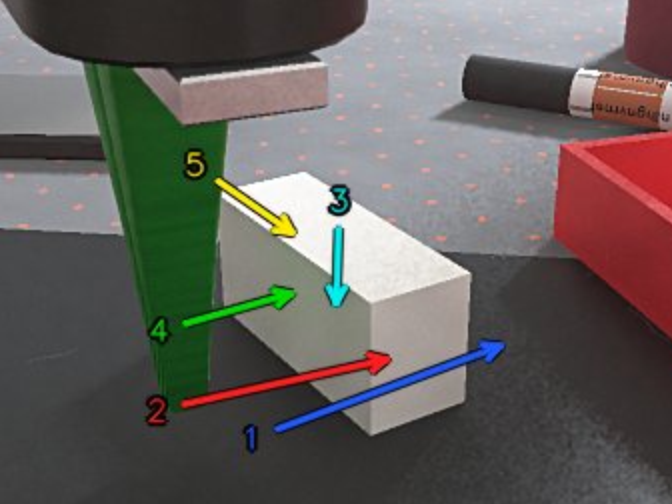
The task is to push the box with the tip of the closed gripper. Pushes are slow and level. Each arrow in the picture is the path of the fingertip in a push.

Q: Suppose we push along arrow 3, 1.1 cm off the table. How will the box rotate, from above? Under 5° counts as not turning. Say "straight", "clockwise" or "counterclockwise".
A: counterclockwise
